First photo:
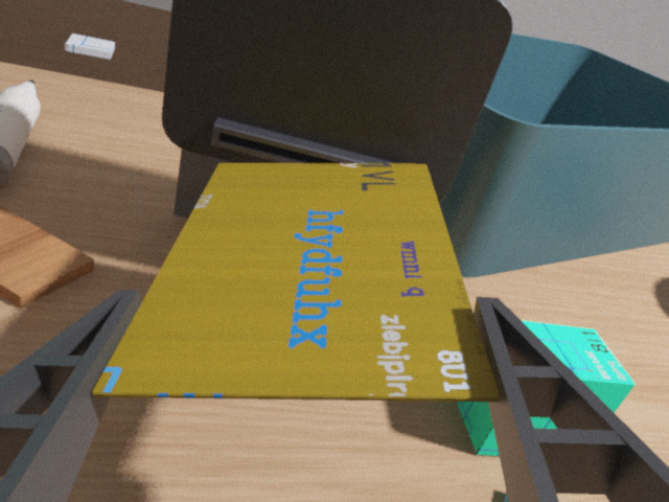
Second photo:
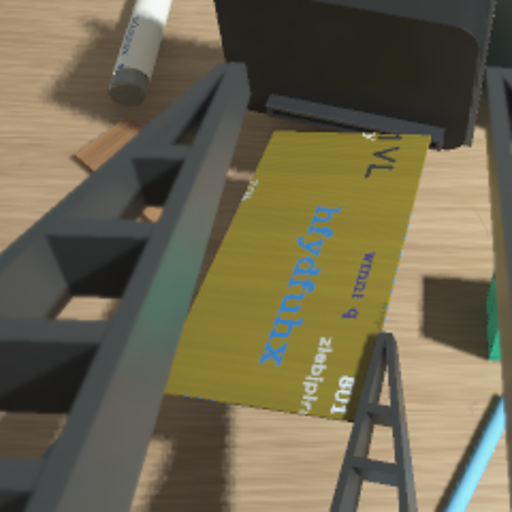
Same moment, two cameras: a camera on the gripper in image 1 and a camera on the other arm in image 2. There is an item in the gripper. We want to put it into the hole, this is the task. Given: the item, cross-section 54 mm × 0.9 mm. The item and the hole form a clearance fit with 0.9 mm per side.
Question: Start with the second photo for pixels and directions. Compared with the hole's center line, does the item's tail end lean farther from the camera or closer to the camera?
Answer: Closer
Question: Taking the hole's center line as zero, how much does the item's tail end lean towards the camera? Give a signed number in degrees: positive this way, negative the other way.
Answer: 2
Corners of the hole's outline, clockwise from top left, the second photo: (270, 109), (436, 143), (435, 148), (271, 114)
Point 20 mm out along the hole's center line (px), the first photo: (318, 196)
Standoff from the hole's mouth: 2.5 mm
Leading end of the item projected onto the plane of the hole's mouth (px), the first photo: (323, 161)
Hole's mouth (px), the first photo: (322, 163)
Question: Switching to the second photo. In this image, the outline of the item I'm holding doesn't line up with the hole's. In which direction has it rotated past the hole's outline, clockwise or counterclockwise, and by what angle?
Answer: Counterclockwise, 15°.
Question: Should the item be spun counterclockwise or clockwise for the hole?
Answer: Clockwise
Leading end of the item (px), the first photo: (322, 164)
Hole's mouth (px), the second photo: (352, 128)
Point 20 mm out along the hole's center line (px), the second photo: (334, 178)
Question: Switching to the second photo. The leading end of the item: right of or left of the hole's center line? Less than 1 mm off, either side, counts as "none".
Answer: none
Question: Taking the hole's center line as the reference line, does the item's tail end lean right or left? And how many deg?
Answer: Left, 1°
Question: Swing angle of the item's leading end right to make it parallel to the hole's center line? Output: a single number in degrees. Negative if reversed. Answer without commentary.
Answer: -1
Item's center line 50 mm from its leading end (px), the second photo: (300, 270)
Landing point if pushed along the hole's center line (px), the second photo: (352, 127)
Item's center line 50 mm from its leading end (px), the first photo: (311, 261)
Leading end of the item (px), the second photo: (350, 133)
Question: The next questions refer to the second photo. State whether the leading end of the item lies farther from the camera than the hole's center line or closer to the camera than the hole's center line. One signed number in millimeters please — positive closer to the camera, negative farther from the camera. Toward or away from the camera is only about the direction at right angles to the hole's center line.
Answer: 0.6
